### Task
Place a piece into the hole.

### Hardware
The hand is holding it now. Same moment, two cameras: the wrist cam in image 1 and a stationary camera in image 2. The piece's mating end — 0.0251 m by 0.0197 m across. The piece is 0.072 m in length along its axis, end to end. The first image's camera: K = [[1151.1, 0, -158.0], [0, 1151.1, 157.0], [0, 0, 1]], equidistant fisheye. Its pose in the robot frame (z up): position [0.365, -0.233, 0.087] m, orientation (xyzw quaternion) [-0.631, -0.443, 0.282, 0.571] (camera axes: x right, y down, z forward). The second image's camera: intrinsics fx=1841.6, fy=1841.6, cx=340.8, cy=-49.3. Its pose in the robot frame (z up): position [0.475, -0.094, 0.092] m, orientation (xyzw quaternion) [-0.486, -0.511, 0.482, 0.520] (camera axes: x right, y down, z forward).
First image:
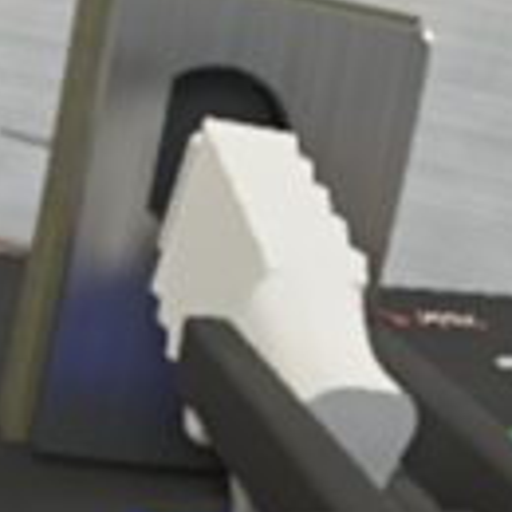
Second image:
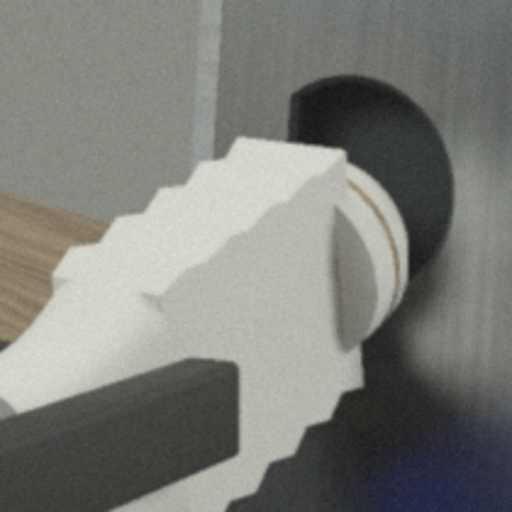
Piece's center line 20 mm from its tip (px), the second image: (255, 298)
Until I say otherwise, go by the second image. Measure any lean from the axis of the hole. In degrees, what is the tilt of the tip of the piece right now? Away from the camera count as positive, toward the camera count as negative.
-6.4°
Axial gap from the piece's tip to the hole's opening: 4 mm
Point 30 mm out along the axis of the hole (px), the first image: (272, 190)
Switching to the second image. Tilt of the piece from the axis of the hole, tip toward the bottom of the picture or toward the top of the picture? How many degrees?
15.8 degrees up
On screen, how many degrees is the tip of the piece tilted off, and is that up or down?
15.8°, up
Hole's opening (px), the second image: (349, 189)
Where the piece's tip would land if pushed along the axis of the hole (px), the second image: (346, 232)
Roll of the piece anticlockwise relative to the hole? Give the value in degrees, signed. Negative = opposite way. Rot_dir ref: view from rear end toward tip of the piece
-0.3
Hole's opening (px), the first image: (212, 152)
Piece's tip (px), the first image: (211, 189)
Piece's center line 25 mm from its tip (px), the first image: (243, 269)
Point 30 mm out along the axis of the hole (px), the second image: (235, 210)
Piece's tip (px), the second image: (333, 235)
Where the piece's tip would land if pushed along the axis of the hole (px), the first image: (205, 184)
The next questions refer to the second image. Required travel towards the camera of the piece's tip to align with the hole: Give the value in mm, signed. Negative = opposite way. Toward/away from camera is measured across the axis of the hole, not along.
2
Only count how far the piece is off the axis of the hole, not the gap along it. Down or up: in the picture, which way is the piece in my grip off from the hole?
down
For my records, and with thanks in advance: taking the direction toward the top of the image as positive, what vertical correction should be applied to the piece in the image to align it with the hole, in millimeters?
+5 mm
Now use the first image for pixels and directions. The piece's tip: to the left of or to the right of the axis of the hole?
Left
